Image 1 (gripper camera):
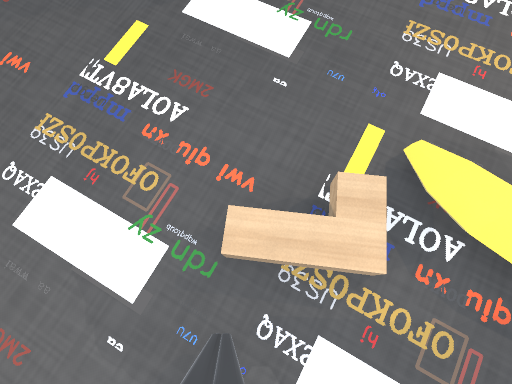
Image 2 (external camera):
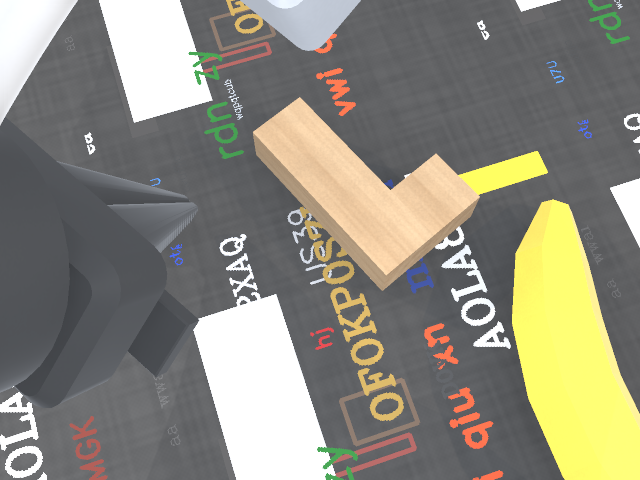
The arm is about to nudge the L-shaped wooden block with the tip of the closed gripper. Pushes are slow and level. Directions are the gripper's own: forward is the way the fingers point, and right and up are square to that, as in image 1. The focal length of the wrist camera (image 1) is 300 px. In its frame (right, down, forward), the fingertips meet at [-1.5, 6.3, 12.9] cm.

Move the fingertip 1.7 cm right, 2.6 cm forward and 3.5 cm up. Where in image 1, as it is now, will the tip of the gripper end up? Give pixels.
[258, 236]

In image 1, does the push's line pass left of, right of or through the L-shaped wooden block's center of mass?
Left of it

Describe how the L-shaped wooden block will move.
It slides, and turns clockwise by about 15° (seen from above).

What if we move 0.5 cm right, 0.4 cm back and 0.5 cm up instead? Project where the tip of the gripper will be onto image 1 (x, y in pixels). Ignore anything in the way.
[232, 335]

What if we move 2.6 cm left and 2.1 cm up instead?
[153, 300]
